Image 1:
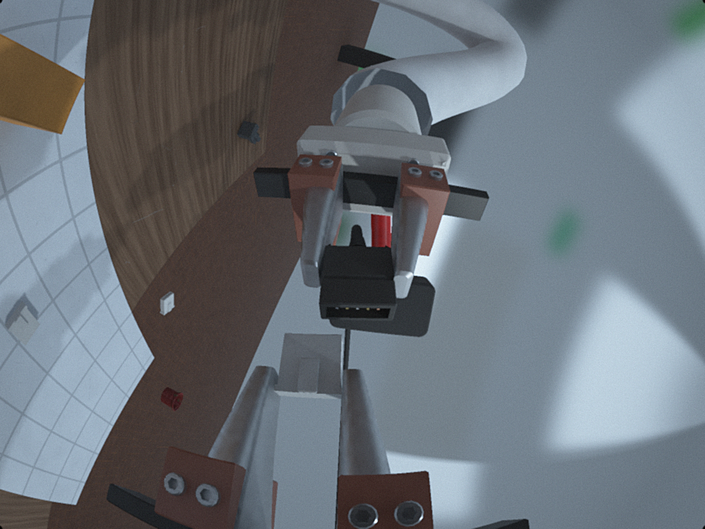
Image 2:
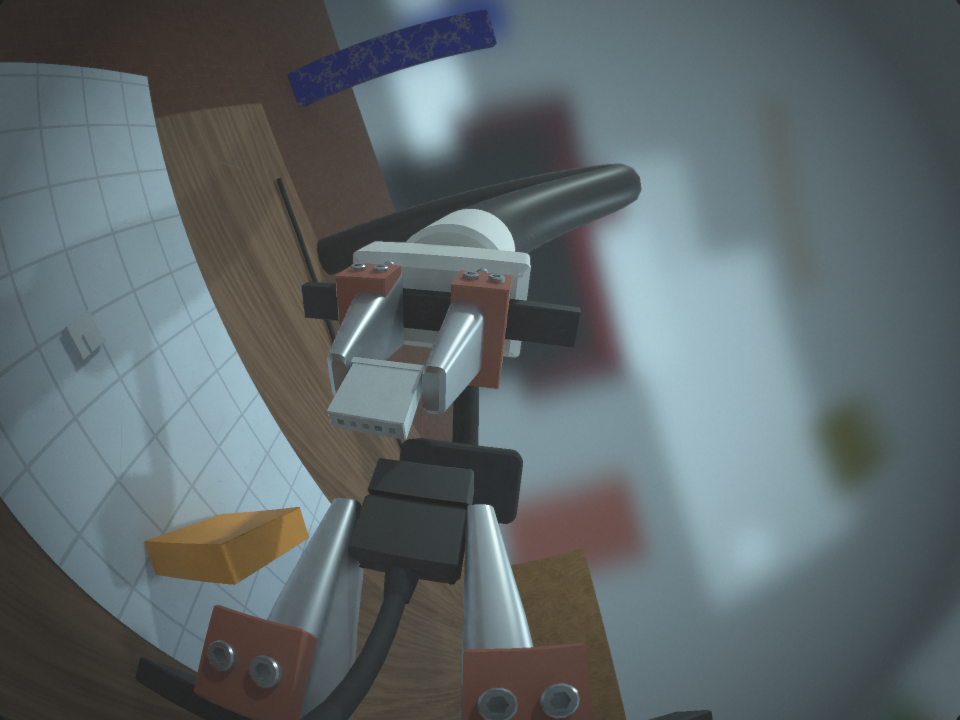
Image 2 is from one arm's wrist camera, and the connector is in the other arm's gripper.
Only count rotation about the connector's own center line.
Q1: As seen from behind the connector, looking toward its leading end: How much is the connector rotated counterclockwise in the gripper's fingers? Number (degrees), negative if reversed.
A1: 0
